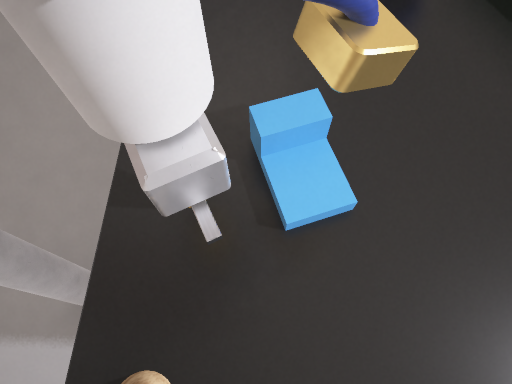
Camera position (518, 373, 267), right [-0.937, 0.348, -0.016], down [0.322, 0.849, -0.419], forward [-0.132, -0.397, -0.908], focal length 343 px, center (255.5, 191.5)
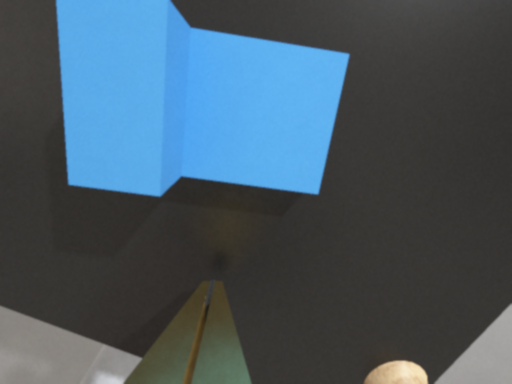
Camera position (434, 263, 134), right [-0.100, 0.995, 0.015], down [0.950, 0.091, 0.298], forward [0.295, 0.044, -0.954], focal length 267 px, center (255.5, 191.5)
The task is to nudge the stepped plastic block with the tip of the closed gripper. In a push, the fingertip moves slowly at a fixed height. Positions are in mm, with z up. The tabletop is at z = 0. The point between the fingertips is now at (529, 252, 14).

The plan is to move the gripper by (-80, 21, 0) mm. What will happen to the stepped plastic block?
It slides, and turns counterclockwise by about 25° (seen from above).
